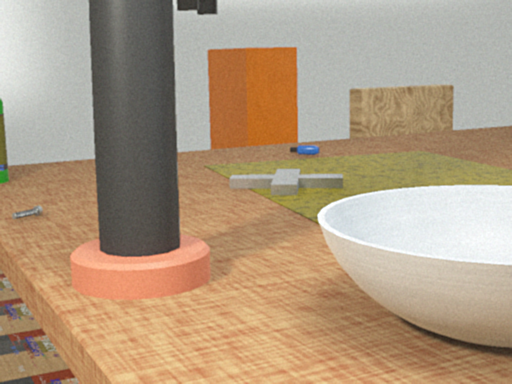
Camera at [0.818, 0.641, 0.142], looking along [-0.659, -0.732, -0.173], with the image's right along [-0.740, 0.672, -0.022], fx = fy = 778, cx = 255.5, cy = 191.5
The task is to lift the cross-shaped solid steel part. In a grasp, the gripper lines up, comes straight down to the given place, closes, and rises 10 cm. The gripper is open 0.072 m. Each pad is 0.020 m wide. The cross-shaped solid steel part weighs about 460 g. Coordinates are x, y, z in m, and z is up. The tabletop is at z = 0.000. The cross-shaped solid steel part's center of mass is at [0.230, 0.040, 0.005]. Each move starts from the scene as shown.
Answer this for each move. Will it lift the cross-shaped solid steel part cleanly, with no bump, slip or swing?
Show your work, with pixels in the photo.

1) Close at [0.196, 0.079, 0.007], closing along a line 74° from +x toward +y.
Open fingertips: [317, 175] and [352, 184]
Their height above the table: 0.007 m
Way in: clear.
The fingers overlap it by 0.004 m from their tips.
Width at the pads: 0.037 m
Once gripped, the pads press on it about 15° from head-on.
Weight: about 460 g
Center of mass: [286, 181], 0.050 m horizontally from the middle of where it's gripped
That's more twist than the pads can resist.
Answer: No.

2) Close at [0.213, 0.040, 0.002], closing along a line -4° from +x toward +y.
Open fingertips: [272, 185] and [321, 178]
Their height above the table: 0.002 m
Way in: a finger hits the cross-shaped solid steel part at [278, 179].
Answer: No.

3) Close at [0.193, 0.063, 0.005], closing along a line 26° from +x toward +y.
Open fingertips: [315, 185] and [334, 175]
Their height above the table: 0.005 m
Way in: clear.
The fingers overlap it by 0.006 m from their tips.
Width at the pads: 0.036 m
Once gripped, the pads press on it head-on.
Weight: about 460 g
Center of mass: [286, 181], 0.039 m horizontally from the middle of where it's gripped
The pads can hold that.
Answer: Yes.

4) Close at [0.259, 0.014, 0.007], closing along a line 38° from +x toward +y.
Open fingertips: [245, 186] and [256, 175]
Their height above the table: 0.007 m
Way in: clear.
The fingers overlap it by 0.004 m from their tips.
Width at the pads: 0.028 m
Once gripped, the pads press on it head-on.
Weight: about 460 g
Center of mass: [286, 181], 0.038 m horizontally from the middle of where it's gripped
The pads can hold that.
Answer: Yes.

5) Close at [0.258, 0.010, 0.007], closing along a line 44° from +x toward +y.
Open fingertips: [246, 185] and [252, 175]
Their height above the table: 0.007 m
Way in: clear.
The fingers overlap it by 0.004 m from their tips.
Width at the pads: 0.026 m
Once gripped, the pads press on it head-on.
Weight: about 460 g
Center of mass: [286, 181], 0.040 m horizontally from the middle of where it's gripped
The pads can hold that.
Answer: Yes.
